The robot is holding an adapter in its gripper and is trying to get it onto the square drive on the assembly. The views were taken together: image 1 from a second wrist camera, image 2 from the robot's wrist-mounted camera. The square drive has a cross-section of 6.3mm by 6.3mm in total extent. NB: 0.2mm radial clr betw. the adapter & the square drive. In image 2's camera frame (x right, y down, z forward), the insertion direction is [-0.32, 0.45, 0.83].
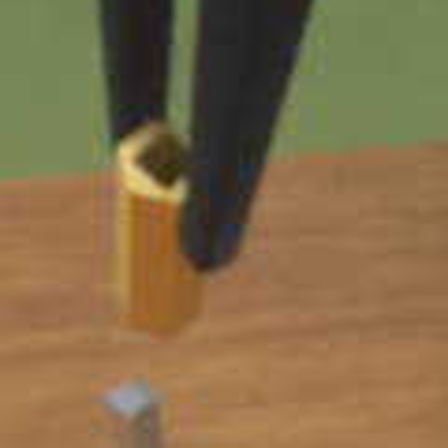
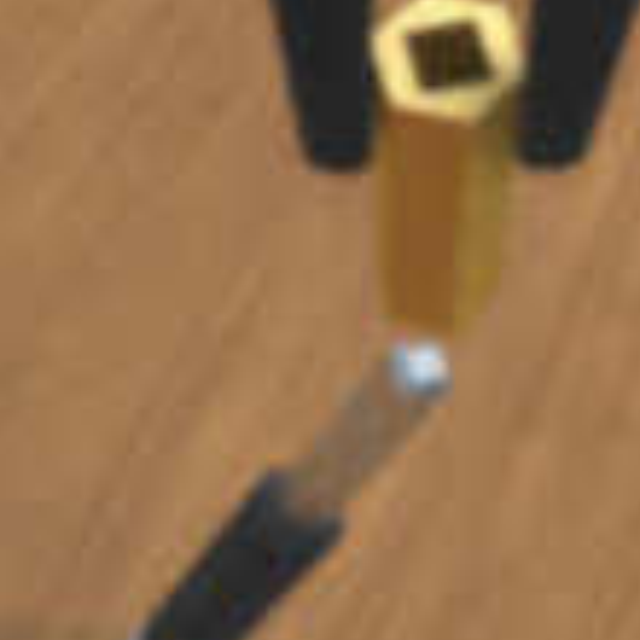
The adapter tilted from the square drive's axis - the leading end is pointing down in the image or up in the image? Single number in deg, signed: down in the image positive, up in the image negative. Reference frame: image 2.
2
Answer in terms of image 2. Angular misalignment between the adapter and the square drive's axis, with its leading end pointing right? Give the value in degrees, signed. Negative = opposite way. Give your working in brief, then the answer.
Leading end at (433, 280)
30 mm back along its center line: (444, 117)
If it were straight, that would be at (548, 138)
The difference has a component of 99.0 px left
At about 10.85 px/mm, that's 99.0 / 10.85 = 9.1 mm
Its top leans asin(9.1 / 30) = 18° that way, so its leading end points right
Answer: 18
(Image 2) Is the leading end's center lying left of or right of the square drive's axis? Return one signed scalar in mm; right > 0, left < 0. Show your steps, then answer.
Leading end at (433, 280), square drive at (426, 363)
Gap along the axis ≈ 27.2 mm
Pushed straight on, it lands at (351, 382)
Its miss has a component of 75.9 px left
Scale that way ≈ 8.63 px/mm
Offset = 75.9 / 8.63 = 8.8 mm
Answer: -8.8
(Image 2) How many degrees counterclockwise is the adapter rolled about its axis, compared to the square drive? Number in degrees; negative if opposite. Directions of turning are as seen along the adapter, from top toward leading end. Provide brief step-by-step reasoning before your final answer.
Across its leading end, its midline runs from (377, 292) to (489, 267)
Matched to the square drive, that would run from (376, 289) to (490, 270)
So it's rolled about 3° counterclockwise
Answer: 3
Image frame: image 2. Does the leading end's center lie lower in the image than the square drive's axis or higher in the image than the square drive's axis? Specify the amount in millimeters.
3.4 mm lower
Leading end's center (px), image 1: (158, 303)
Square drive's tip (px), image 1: (130, 392)
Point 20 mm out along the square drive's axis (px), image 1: (117, 310)
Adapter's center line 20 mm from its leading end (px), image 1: (162, 237)
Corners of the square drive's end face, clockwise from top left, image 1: (109, 391), (132, 375), (152, 392), (128, 408)
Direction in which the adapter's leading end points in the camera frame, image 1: [-0.02, 0.52, 0.86]
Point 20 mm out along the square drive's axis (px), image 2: (490, 291)
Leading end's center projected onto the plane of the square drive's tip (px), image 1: (173, 416)
